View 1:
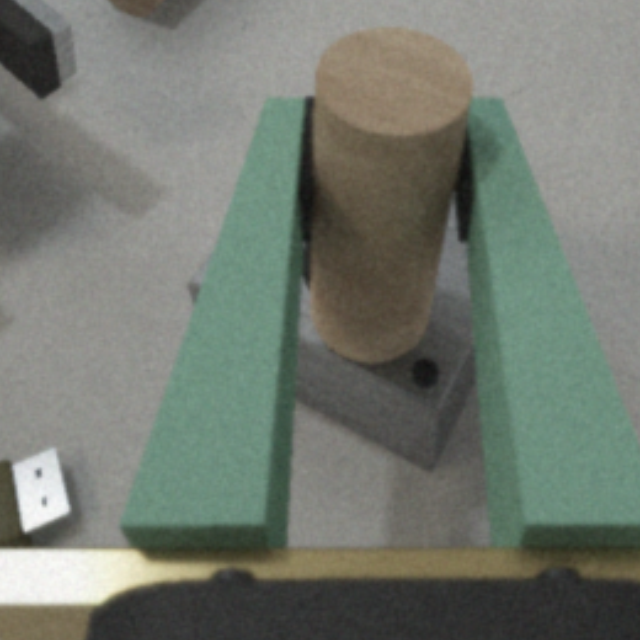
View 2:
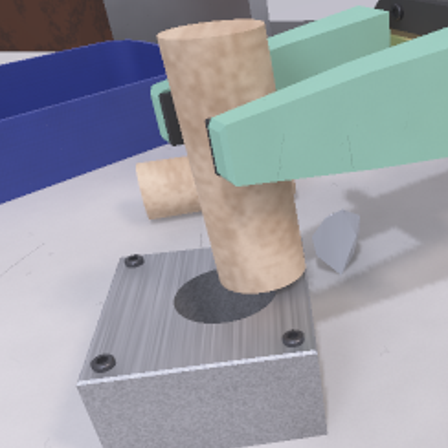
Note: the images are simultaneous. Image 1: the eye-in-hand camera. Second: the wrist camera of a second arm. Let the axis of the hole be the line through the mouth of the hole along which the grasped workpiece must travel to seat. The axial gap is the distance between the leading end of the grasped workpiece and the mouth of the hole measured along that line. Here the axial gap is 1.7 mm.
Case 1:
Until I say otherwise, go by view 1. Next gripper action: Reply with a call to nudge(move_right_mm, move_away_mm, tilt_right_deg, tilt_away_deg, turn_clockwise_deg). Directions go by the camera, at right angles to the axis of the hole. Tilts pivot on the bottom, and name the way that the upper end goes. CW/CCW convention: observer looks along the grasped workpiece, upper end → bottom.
nudge(-0.9, 12.6, -3, -1, 0)
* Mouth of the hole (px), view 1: [365, 261]
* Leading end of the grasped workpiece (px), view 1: [370, 307]
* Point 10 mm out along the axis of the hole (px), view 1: [365, 233]
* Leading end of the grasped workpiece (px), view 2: [262, 270]
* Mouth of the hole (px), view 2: [225, 293]
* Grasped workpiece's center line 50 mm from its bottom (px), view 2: [225, 95]
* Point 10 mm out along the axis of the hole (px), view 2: [219, 262]
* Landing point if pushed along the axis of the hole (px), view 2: [263, 276]
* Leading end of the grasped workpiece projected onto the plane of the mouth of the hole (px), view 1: [370, 312]
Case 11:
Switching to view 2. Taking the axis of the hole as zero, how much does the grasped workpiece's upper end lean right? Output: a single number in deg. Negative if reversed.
-2
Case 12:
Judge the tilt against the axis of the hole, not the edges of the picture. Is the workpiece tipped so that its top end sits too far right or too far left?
left
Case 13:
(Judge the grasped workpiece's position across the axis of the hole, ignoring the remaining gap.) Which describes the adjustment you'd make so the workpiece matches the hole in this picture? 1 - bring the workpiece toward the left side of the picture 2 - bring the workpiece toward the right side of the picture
1
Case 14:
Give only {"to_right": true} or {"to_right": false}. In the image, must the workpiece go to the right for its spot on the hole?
{"to_right": false}
